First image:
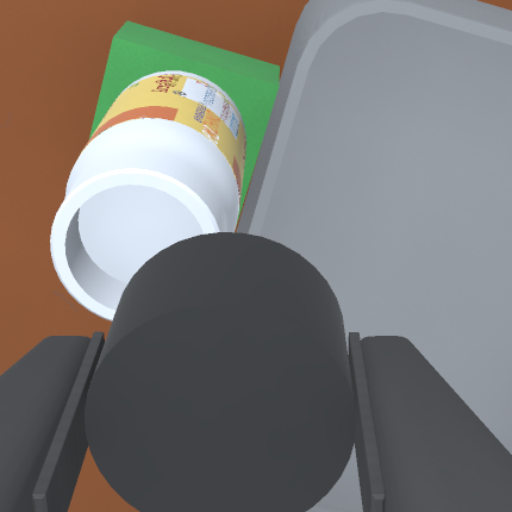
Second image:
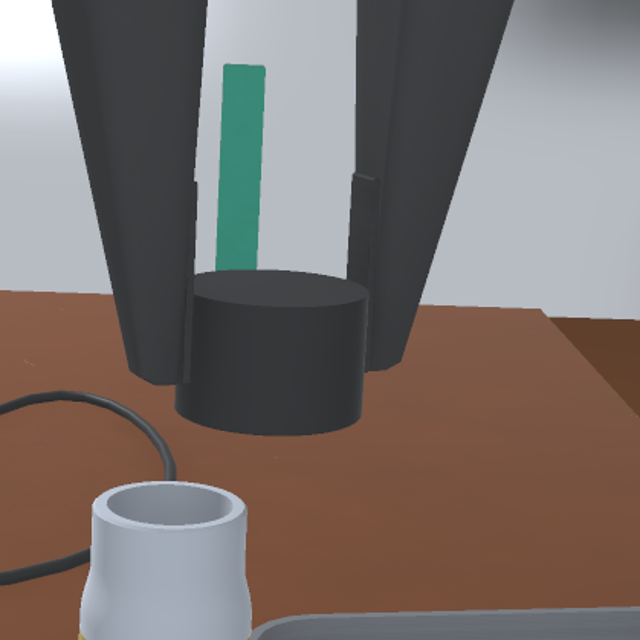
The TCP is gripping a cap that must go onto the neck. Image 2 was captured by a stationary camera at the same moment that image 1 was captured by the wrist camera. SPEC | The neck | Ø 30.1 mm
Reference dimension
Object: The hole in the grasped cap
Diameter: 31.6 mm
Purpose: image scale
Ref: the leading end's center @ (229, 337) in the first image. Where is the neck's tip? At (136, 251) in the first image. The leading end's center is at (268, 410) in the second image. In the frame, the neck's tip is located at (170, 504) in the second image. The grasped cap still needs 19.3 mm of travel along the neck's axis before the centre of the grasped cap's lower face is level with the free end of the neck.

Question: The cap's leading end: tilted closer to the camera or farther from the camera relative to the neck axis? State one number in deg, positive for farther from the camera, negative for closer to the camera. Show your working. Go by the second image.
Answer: Leading end at (268, 410)
20 mm back along its center line: (272, 309)
If it were straight, that would be at (272, 309)
The difference has a component of 0.1 px farther from the camera
At about 1.12 px/mm, that's 0.1 / 1.12 = 0.1 mm
Its rear end leans asin(0.1 / 20) = 0° that way
So: 0
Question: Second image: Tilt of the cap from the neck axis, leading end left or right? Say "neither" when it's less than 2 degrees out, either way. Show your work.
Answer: Leading end at (268, 410)
20 mm back along its center line: (272, 309)
If it were straight, that would be at (272, 309)
The difference has a component of 0.2 px right
At about 5.22 px/mm, that's 0.2 / 5.22 = 0.0 mm
Its rear end leans asin(0.0 / 20) = 0° that way
So: neither
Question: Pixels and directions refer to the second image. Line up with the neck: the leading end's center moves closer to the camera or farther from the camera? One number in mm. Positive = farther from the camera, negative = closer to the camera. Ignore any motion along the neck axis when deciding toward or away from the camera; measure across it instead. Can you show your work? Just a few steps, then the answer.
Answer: The second image: leading end at (268, 410), neck at (170, 504)
The first image: leading end at (229, 337), neck at (136, 251)
Let g be the gap along the axis, d the offset away from the second image's camera, and s the offset to the right in the second image
s ≈ 18.2 mm
In the second image it looks 18.5 mm out along the axis: 0.95 g + 0.32 d - 0.01 s = 18.5
In the first image it looks 8.1 mm out along the axis: 0.43 g - 0.9 d + 0.05 s = 8.1
Solving: g = 19.3 mm, d = 1.2 mm
So: -1.2
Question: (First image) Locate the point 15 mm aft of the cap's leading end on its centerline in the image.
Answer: (224, 388)
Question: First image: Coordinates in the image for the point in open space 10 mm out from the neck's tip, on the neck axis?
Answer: (127, 276)
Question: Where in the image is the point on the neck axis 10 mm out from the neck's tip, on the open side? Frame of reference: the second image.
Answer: (171, 454)
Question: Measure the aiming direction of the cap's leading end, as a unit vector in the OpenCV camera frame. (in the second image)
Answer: [-0.05, 0.98, 0.19]
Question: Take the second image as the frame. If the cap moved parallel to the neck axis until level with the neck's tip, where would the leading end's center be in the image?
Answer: (263, 505)
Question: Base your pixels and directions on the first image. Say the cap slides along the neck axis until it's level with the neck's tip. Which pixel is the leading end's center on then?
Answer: (235, 284)
